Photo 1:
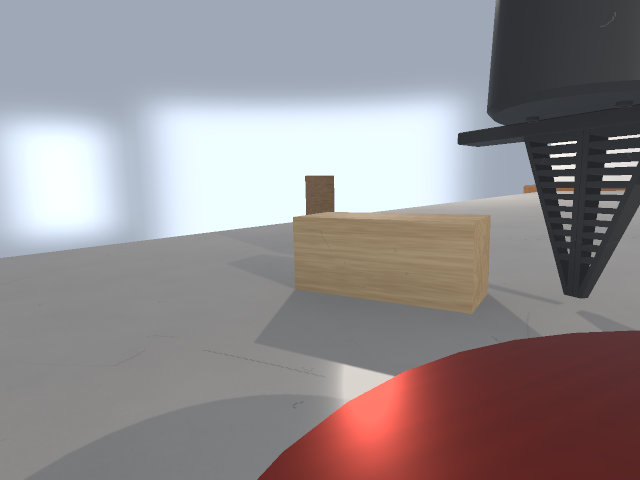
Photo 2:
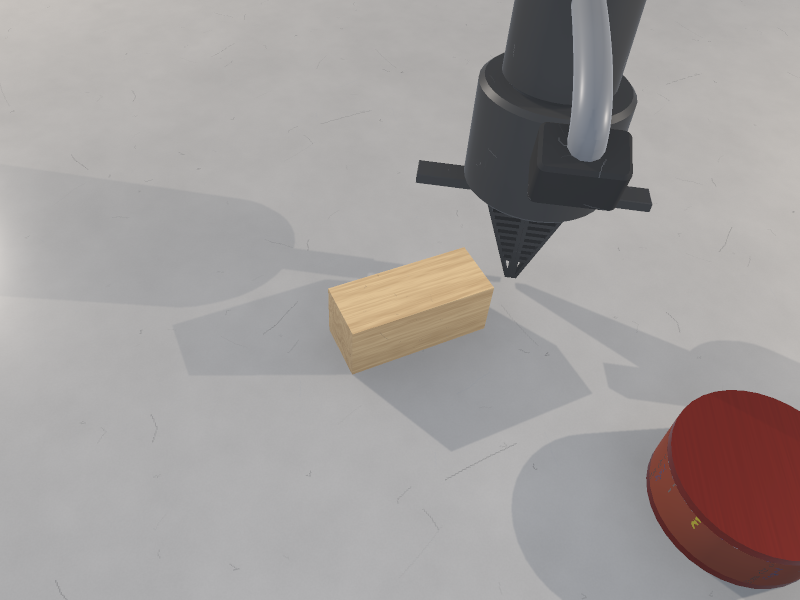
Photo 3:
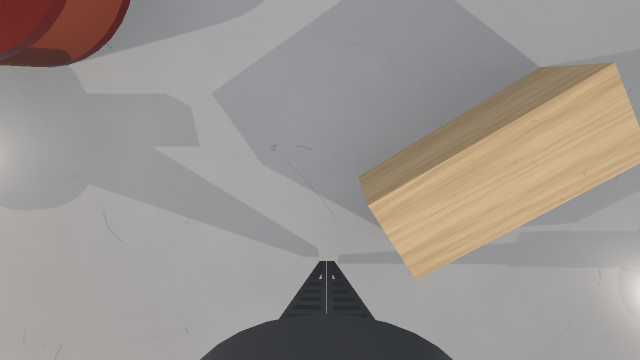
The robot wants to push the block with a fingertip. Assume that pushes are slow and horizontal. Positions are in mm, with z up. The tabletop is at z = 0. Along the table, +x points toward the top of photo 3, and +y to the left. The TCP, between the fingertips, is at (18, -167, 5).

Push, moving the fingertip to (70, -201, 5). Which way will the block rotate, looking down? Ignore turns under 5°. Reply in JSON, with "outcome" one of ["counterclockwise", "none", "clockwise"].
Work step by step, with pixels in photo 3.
The push goes from (326, 265) to (408, 155).
In photo 3, it goes mostly up.
The center of mass is at (481, 168). Projected to the push's height, it's at (466, 160).
The push's line passes left of the center of mass.
Pushing up, left of the center of mass, turns it clockwise.
Answer: {"outcome": "clockwise"}
